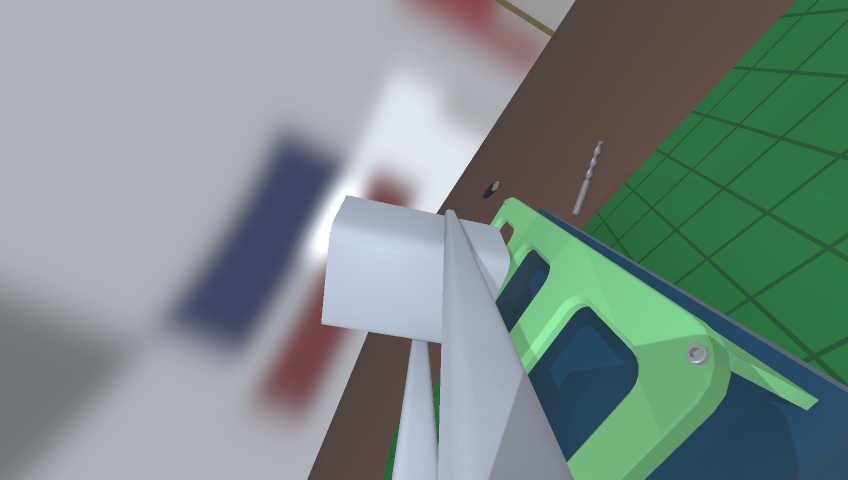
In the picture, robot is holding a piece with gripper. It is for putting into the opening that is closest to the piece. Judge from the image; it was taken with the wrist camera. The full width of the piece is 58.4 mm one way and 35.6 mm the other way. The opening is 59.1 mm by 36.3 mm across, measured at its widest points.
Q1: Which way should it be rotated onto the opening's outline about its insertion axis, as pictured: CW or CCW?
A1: CCW

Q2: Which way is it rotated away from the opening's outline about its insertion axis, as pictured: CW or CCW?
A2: CW

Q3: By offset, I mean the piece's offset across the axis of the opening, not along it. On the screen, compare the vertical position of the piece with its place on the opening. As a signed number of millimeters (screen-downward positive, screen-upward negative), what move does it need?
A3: +3.4 mm

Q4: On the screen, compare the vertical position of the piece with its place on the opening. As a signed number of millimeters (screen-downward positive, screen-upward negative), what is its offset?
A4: -3.4 mm

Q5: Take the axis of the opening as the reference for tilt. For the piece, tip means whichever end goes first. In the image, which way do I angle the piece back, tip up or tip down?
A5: Tip down

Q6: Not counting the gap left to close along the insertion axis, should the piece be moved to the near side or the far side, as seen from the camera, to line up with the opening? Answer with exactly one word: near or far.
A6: near

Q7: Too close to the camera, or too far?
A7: Too far.
